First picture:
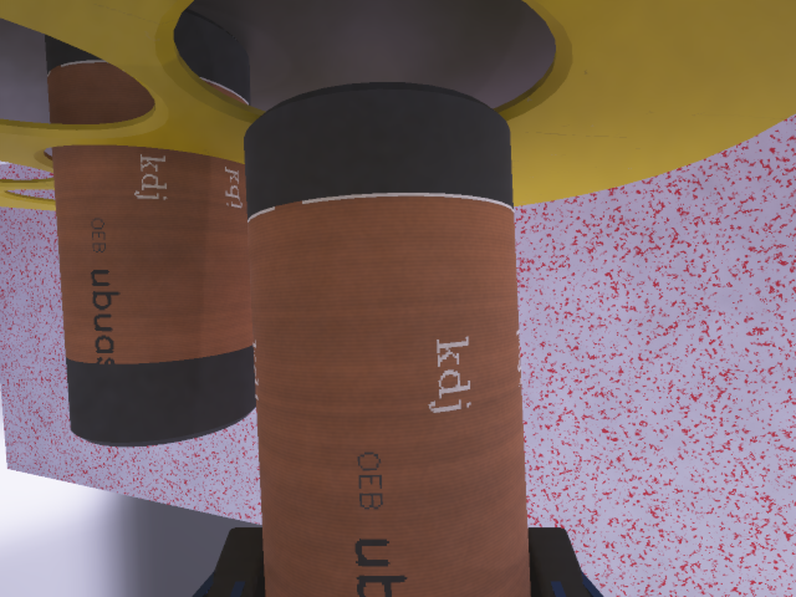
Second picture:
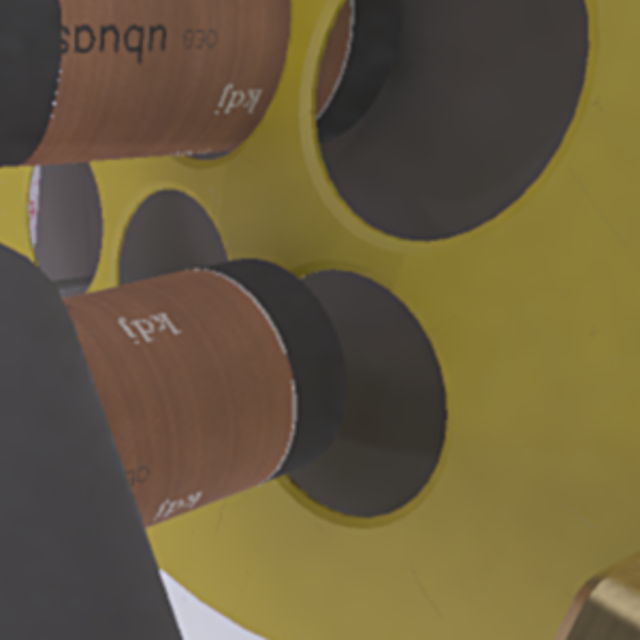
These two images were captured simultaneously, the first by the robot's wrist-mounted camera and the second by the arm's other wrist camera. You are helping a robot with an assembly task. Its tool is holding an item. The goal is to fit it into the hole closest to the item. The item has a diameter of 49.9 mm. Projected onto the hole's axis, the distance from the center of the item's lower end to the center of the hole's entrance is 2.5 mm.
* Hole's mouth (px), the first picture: (370, 89)
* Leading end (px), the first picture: (378, 140)
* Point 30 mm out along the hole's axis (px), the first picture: (371, 285)
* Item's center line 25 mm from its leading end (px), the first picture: (384, 267)
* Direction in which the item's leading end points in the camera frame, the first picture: [-0.05, -1.00, -0.01]
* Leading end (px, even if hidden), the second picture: (262, 364)
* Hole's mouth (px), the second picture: (330, 396)
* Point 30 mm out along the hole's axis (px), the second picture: (215, 422)
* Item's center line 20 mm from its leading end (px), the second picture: (194, 385)
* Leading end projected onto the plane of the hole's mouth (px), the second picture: (271, 363)
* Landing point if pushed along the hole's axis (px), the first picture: (378, 127)
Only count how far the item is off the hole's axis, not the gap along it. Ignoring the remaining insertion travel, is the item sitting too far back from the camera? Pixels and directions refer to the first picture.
Yes.
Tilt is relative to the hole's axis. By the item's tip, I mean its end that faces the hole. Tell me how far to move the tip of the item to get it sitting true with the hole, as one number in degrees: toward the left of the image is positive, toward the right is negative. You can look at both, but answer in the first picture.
-2°
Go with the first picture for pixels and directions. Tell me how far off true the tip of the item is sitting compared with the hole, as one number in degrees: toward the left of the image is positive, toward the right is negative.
2°
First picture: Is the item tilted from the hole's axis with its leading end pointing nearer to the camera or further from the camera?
Further
